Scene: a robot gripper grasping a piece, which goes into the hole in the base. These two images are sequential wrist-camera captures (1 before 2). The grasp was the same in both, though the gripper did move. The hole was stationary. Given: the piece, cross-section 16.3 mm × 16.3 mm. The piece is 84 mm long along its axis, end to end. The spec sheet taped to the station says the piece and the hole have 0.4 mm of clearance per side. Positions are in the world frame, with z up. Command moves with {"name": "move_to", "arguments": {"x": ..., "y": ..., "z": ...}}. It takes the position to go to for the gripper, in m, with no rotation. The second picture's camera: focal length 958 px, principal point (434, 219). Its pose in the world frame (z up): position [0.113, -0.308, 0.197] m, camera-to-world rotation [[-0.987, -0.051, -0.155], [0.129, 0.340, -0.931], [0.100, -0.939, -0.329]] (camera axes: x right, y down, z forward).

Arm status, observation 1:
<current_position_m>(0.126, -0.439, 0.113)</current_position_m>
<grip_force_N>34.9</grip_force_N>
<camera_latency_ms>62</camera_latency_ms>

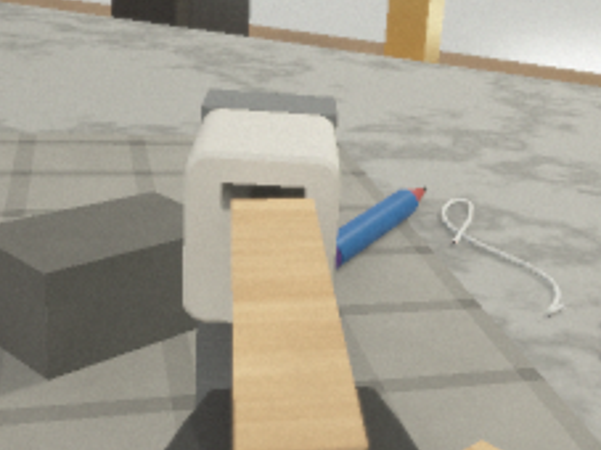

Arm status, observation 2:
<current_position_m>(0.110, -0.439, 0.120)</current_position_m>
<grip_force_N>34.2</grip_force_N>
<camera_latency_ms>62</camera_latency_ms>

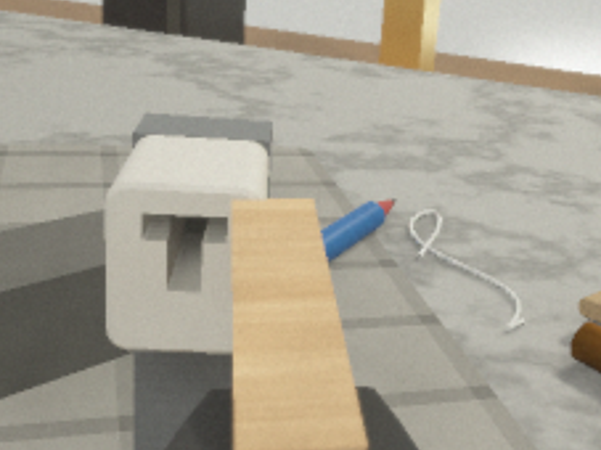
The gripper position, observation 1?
(0.126, -0.439, 0.113)
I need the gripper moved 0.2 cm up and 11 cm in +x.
{"name": "move_to", "arguments": {"x": 0.220, "y": -0.439, "z": 0.122}}
